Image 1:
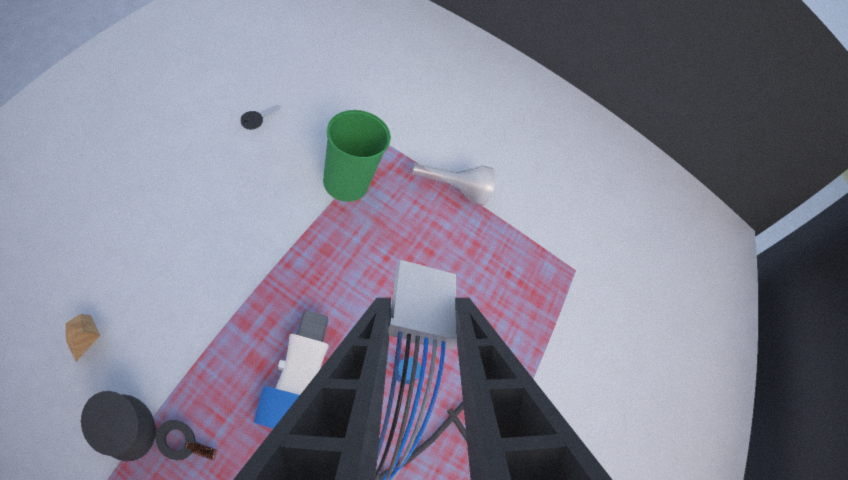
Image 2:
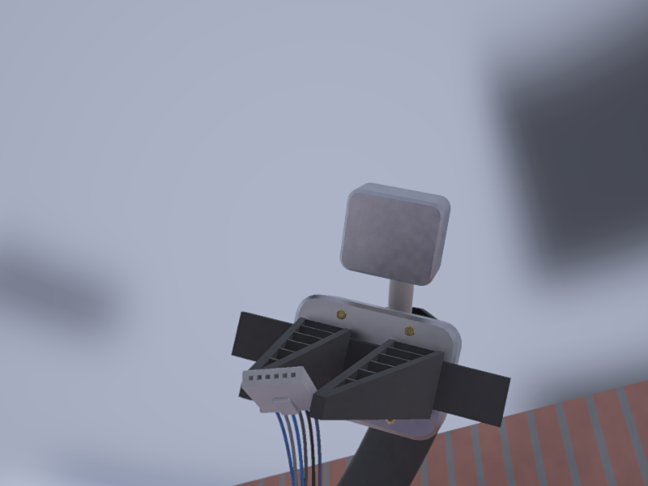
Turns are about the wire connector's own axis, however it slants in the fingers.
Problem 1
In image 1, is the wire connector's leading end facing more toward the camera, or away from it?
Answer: away
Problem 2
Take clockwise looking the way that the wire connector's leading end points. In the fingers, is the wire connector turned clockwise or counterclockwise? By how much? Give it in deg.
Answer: 18° clockwise
